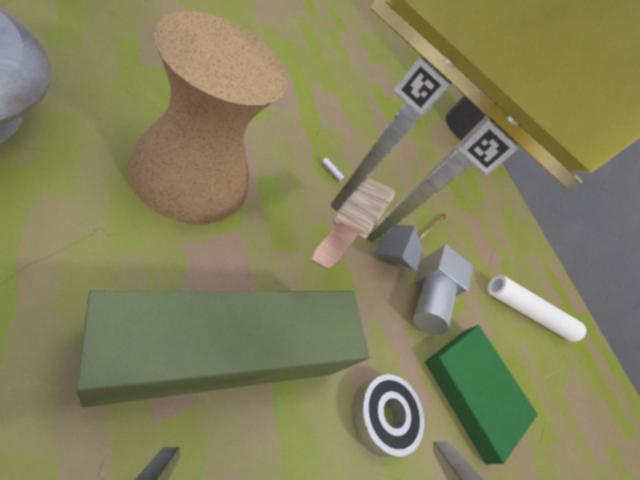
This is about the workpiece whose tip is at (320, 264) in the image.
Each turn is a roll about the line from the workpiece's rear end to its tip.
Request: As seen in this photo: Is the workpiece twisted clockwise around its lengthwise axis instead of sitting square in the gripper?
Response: No
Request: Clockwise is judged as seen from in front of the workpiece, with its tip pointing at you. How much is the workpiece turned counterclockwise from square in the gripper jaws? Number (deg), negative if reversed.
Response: 19
